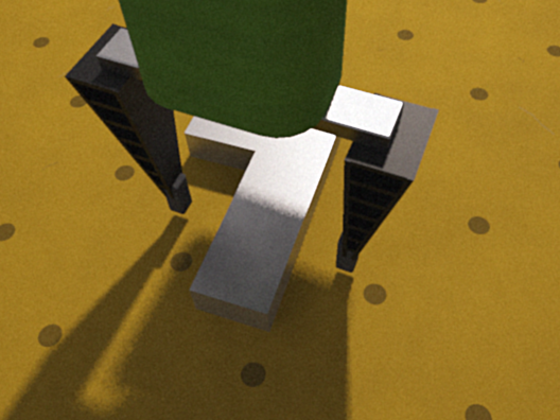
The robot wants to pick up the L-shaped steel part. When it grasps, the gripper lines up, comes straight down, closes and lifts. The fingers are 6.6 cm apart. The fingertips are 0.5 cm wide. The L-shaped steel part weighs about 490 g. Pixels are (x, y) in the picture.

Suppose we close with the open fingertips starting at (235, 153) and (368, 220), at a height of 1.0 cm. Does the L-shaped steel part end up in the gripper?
No
